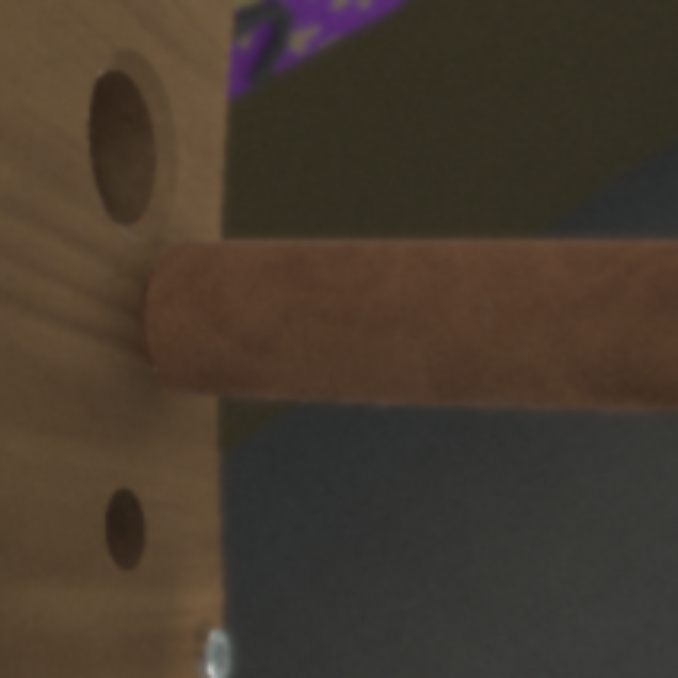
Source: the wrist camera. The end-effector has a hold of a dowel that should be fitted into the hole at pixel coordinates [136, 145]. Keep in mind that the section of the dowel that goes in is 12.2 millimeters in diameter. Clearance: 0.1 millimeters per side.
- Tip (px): [165, 317]
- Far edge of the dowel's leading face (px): [190, 311]
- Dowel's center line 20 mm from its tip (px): [394, 322]
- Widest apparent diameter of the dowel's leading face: 105 px
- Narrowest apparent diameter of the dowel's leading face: 52 px
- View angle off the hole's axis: 62°
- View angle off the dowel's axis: 59°
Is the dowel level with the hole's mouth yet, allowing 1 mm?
Yes
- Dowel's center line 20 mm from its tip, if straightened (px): [398, 299]
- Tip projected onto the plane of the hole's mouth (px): [159, 317]
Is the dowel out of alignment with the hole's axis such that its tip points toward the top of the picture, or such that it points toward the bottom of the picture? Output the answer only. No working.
Up
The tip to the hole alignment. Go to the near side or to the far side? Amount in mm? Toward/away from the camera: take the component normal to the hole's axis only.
1.3 mm to the near side
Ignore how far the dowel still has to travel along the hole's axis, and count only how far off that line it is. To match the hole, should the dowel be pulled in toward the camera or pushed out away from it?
Pulled in
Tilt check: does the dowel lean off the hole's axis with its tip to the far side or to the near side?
Far side
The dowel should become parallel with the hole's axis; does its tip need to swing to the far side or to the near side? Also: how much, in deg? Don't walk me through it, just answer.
4° to the near side
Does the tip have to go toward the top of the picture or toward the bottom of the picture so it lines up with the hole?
Up
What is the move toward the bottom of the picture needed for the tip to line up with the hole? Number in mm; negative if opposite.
-13.8
